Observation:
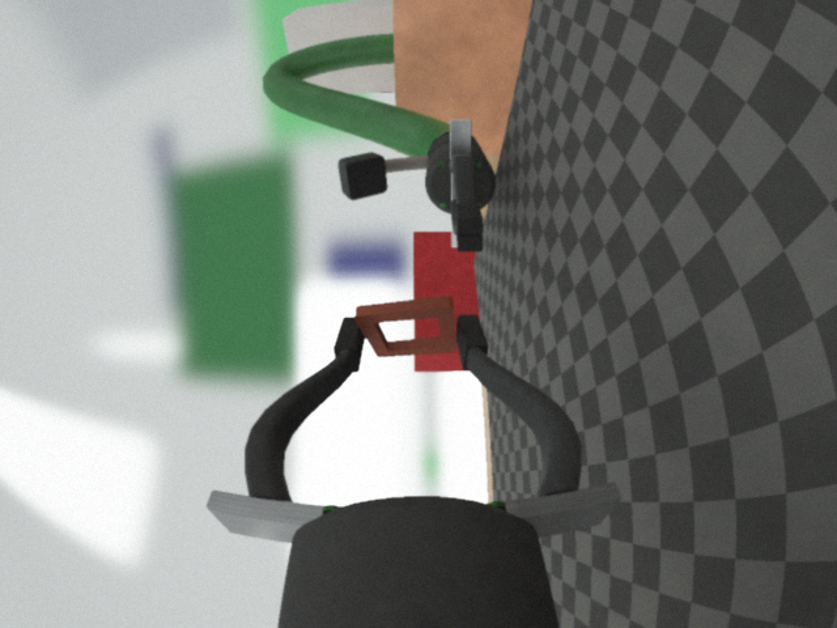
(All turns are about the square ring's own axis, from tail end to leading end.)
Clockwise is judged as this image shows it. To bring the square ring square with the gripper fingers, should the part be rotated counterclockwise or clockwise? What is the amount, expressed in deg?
clockwise, 9 degrees
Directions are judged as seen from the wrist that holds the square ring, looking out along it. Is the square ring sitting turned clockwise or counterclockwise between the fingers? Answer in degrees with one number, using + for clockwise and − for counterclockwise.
-9
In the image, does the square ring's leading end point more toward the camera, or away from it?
away
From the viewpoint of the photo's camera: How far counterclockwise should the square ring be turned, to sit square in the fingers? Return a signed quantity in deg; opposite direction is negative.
-9
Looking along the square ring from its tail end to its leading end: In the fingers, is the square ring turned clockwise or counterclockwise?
counterclockwise
